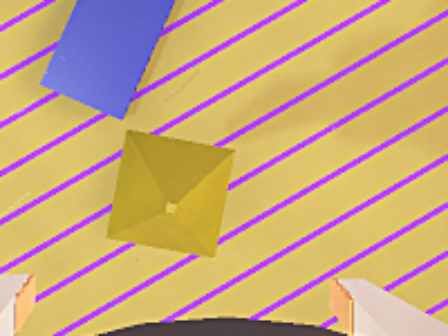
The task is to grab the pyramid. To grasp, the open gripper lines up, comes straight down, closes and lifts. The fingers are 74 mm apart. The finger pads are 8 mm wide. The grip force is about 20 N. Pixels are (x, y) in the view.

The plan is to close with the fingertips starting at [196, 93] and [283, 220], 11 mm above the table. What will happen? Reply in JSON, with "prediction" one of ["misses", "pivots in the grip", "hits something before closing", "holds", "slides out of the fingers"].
{"prediction": "misses"}
